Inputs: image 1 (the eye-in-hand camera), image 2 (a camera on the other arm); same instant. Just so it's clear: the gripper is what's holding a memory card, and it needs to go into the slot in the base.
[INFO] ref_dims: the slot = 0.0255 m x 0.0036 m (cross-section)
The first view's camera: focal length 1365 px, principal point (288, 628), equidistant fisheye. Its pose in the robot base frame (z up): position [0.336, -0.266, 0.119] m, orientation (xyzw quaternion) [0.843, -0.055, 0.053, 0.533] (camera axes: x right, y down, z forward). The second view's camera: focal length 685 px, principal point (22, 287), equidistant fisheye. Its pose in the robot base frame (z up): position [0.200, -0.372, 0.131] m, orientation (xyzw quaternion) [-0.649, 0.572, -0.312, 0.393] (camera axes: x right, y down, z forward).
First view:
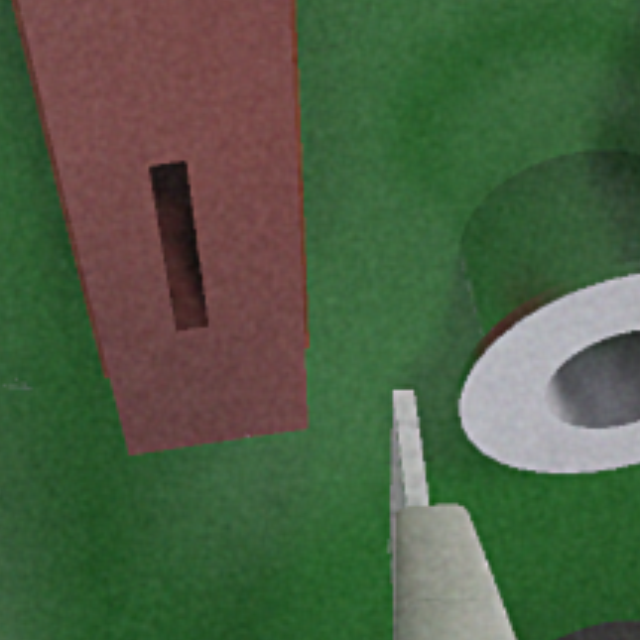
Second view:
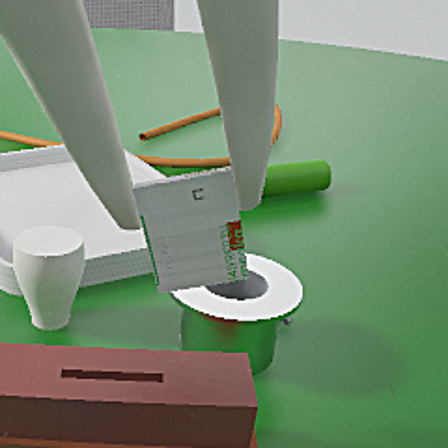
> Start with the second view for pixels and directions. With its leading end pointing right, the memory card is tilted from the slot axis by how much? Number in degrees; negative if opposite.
14
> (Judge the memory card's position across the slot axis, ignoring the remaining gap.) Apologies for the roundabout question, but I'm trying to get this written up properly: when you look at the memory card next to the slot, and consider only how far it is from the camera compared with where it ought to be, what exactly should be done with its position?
Move it closer to the camera
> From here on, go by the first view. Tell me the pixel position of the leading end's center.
(400, 472)
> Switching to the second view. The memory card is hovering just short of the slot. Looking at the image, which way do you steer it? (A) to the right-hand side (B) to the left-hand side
B
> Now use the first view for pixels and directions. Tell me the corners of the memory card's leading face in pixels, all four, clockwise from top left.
(392, 388), (413, 388), (406, 547), (388, 548)
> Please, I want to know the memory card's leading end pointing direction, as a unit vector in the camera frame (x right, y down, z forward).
[-0.02, -0.77, 0.64]
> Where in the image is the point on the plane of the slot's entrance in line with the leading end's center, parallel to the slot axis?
(374, 358)
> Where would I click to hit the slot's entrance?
(180, 251)
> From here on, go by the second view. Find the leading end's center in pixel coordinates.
(203, 284)
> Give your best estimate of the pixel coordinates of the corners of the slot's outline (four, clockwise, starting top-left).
(61, 369), (163, 373), (163, 382), (60, 377)
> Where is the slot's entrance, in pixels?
(112, 375)
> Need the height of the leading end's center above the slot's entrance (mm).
15.7
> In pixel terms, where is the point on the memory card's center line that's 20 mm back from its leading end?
(190, 219)
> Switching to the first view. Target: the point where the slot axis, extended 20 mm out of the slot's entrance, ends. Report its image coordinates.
(203, 413)
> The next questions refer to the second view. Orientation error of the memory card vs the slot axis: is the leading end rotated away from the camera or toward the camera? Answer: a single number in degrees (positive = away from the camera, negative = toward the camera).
7
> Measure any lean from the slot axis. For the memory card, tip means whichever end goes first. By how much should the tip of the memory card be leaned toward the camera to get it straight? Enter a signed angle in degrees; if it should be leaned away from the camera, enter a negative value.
7°
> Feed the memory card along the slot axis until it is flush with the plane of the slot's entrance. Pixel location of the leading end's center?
(198, 334)
